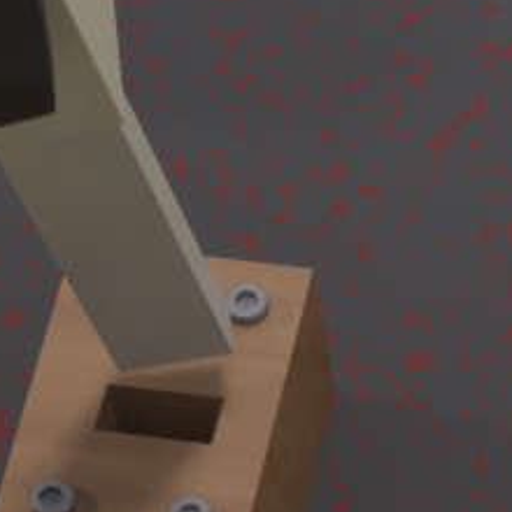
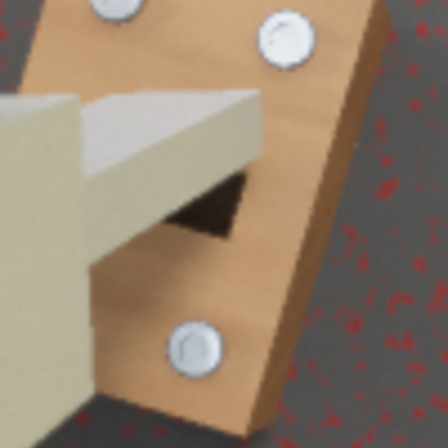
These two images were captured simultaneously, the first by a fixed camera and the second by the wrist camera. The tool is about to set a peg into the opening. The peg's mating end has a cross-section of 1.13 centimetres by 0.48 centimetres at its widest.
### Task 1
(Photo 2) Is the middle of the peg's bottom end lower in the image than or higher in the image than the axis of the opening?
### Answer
Higher
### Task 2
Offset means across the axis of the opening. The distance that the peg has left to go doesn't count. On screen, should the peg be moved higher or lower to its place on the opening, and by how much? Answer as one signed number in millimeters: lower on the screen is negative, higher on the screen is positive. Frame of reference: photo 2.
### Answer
-5 mm
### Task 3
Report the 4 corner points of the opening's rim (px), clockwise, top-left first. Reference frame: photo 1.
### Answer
(106, 383), (224, 397), (211, 444), (93, 430)
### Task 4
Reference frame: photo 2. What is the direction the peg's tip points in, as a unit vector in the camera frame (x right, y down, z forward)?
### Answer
[0.31, -0.18, 0.93]
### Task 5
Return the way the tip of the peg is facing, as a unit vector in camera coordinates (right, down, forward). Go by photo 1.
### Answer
[0.07, 0.40, 0.91]
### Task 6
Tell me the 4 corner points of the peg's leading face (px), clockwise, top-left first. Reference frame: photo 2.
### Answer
(114, 93), (260, 89), (262, 154), (116, 156)
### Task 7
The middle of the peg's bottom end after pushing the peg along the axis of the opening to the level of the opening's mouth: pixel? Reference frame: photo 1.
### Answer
(182, 372)
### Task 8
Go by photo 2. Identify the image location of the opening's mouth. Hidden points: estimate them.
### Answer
(165, 186)
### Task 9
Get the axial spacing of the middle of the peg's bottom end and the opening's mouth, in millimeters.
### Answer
6 mm
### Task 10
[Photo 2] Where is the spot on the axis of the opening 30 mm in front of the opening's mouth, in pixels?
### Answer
(102, 168)
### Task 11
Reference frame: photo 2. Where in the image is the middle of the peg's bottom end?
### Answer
(187, 123)
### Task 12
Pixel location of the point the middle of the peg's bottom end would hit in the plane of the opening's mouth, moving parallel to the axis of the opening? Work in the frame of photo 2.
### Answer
(197, 128)
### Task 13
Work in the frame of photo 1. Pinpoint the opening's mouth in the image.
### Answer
(159, 414)
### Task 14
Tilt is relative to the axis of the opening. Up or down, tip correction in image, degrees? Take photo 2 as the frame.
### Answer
Down 10°
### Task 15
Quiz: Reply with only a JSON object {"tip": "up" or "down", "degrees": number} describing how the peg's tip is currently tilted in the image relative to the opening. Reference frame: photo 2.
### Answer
{"tip": "up", "degrees": 10}
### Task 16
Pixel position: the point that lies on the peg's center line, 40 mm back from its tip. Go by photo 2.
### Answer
(50, 192)
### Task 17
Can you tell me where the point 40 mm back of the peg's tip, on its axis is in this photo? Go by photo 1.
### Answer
(83, 167)
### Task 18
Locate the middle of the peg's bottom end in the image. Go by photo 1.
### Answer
(174, 340)
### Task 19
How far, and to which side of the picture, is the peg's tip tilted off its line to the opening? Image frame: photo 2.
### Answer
5° to the right
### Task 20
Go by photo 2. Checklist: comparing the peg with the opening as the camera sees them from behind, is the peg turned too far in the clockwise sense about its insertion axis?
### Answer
No
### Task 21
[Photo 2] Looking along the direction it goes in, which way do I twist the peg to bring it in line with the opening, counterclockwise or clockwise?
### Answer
Twist it 17° clockwise.
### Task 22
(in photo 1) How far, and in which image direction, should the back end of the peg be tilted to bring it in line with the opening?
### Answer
6° to the right
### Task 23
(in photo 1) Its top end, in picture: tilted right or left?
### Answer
left
